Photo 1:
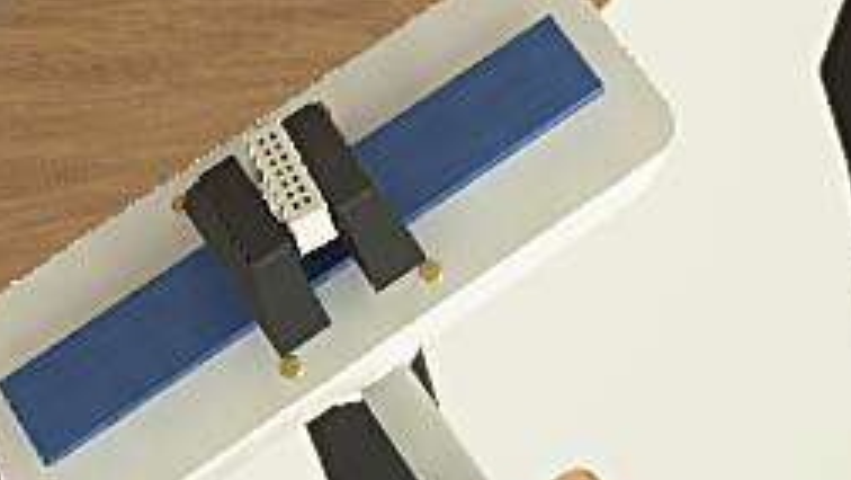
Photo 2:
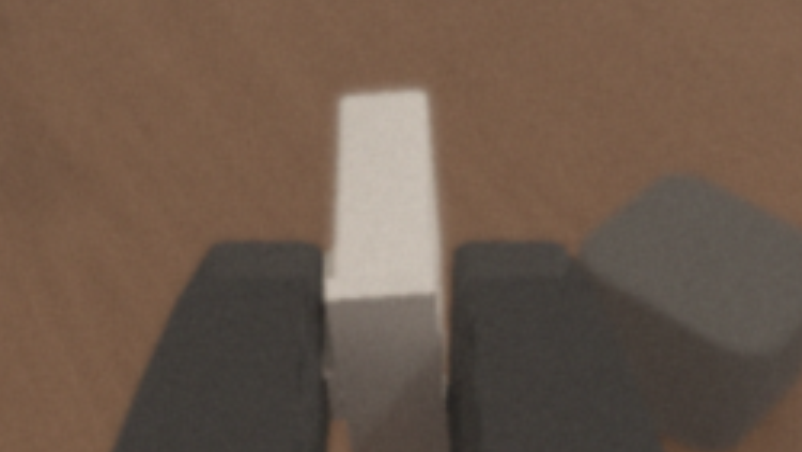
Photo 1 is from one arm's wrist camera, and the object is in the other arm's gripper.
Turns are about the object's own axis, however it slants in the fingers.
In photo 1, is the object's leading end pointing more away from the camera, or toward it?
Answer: Toward

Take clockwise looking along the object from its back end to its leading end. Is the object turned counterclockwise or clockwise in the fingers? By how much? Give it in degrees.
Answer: Counterclockwise, 5°

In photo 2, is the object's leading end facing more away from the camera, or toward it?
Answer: Away

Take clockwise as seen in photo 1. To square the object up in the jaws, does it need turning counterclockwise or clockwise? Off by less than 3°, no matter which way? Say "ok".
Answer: Counterclockwise
